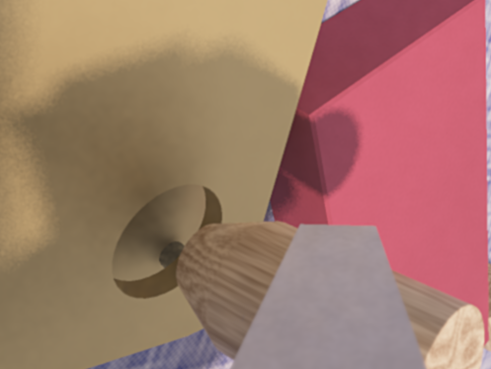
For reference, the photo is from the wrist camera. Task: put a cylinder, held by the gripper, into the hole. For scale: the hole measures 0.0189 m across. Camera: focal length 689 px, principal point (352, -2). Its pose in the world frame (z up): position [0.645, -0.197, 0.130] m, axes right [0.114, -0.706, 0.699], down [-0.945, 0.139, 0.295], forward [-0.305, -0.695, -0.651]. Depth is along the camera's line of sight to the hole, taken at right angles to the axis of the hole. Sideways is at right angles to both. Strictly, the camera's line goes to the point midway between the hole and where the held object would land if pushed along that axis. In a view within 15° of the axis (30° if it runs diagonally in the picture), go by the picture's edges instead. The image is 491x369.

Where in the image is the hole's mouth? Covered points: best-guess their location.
(170, 241)
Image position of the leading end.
(204, 258)
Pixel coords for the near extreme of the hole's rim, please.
(138, 210)
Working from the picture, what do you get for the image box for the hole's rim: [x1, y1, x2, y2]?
[112, 184, 222, 298]
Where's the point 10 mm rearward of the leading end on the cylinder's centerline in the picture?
(253, 284)
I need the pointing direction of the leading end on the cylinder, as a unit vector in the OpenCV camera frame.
[-0.80, -0.14, 0.58]
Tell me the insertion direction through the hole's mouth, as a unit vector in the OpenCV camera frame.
[-0.70, -0.29, 0.65]
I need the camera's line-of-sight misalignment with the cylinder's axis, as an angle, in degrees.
50°
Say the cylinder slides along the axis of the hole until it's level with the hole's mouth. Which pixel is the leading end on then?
(179, 234)
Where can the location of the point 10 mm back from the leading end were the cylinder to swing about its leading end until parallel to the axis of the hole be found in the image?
(244, 298)
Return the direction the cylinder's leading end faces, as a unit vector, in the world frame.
[-0.14, 0.15, -0.98]
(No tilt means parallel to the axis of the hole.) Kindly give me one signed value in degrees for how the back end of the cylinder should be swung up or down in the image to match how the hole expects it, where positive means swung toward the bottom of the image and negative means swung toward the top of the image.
+11°
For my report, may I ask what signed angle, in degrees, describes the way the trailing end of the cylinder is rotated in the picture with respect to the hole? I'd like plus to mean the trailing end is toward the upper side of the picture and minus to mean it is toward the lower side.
+11°
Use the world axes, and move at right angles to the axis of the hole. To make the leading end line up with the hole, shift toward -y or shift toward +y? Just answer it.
+y
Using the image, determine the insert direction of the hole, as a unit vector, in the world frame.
[0.00, 0.00, -1.00]
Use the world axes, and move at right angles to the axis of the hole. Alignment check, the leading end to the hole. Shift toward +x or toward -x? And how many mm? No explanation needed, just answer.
-x, 0.5 mm
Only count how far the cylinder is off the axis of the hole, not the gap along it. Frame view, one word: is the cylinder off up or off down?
up
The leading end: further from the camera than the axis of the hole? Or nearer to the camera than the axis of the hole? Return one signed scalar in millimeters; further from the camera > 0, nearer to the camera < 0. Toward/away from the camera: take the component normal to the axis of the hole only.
+0.5
